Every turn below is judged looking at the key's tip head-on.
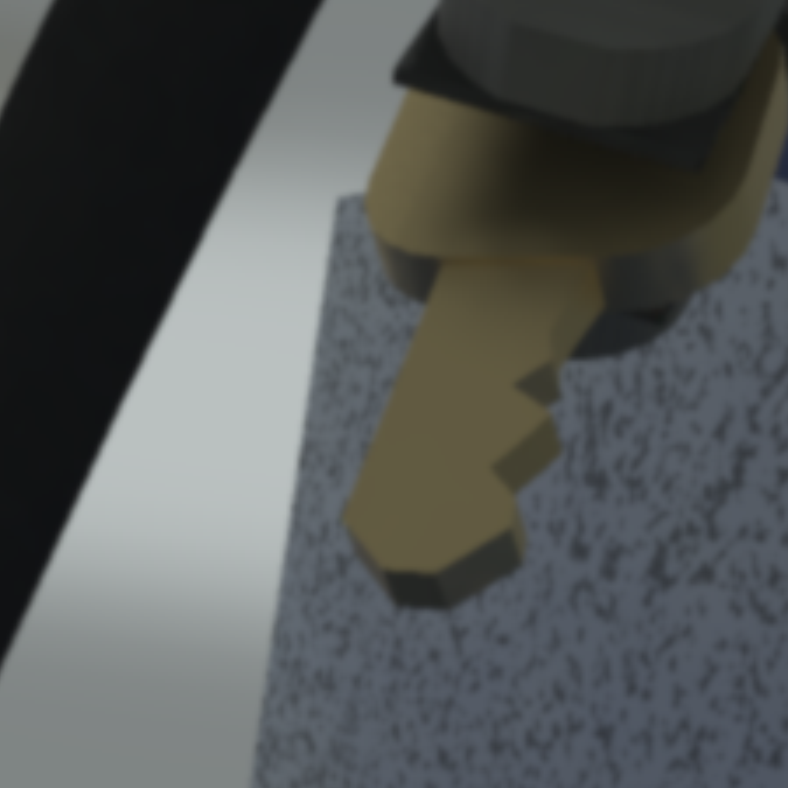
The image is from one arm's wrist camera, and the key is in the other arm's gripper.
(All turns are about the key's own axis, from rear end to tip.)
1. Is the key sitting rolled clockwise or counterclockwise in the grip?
counterclockwise
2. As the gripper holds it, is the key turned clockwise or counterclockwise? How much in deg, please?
counterclockwise, 18.3°
